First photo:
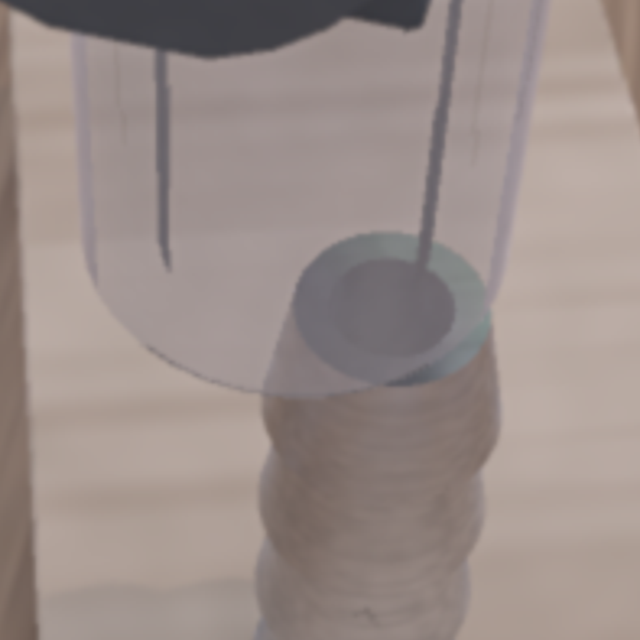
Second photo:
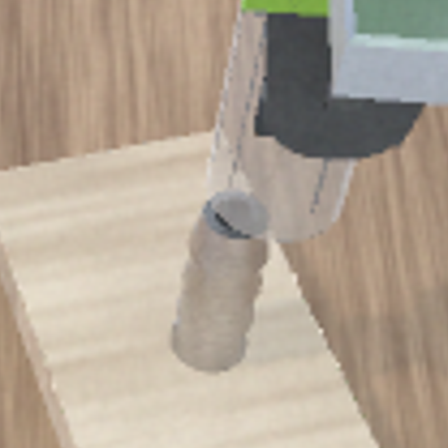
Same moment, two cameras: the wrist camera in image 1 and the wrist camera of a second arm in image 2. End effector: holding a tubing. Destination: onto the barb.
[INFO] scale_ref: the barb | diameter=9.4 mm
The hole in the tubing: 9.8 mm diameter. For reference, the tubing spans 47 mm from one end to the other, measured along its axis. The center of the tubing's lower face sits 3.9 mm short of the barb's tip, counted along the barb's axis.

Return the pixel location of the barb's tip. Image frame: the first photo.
[392, 306]
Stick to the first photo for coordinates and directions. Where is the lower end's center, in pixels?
[295, 230]
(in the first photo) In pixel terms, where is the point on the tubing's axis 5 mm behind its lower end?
[300, 133]
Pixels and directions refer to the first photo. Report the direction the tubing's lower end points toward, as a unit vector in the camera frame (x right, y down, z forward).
[-0.01, 0.67, 0.74]
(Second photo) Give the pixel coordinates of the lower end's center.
[273, 191]
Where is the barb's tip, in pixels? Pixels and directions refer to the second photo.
[235, 214]
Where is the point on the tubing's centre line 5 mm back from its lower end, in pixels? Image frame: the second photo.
[280, 162]
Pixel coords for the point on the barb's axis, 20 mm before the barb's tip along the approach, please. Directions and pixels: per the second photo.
[261, 97]
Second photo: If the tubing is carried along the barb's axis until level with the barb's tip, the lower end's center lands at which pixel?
[268, 213]
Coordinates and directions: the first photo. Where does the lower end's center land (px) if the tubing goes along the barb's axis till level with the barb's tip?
[291, 299]
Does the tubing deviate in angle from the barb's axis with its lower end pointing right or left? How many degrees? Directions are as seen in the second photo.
0°
